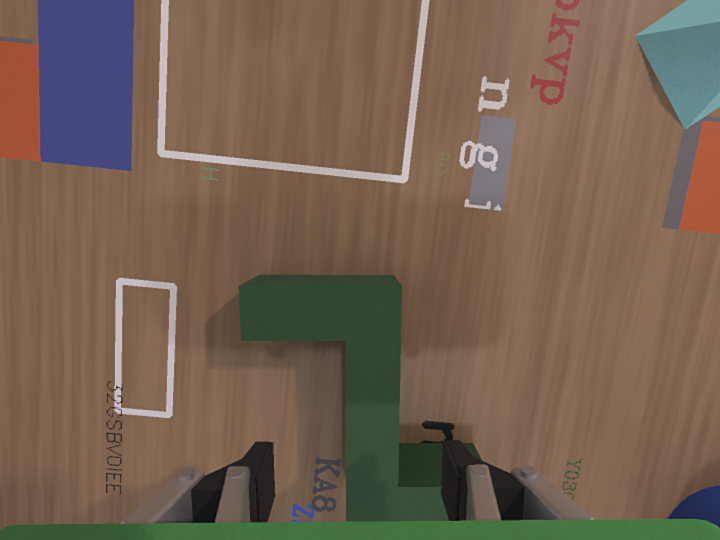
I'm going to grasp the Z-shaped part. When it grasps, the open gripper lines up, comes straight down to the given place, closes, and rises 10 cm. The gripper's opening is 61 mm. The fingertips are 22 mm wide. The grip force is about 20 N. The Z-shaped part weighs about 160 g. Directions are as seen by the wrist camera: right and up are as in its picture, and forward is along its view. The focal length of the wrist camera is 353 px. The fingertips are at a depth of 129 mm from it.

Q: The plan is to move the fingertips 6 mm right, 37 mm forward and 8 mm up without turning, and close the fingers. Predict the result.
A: It's held firmly, and lifts cleanly.
